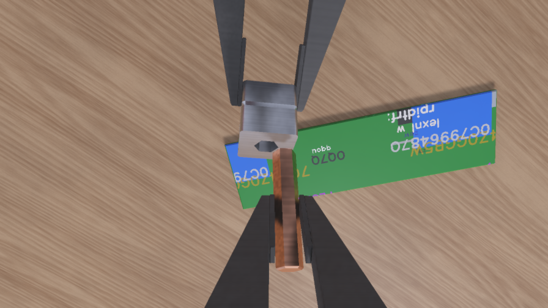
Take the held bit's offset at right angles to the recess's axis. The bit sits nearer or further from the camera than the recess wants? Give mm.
Nearer, 5 mm.
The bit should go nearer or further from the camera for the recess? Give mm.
Further, 5 mm.
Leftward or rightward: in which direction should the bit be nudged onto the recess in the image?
Leftward
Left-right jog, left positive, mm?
6 mm
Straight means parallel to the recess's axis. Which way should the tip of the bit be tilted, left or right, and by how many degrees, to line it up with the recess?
Right, 1.9 degrees
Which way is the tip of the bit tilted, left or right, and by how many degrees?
Left, 1.9 degrees
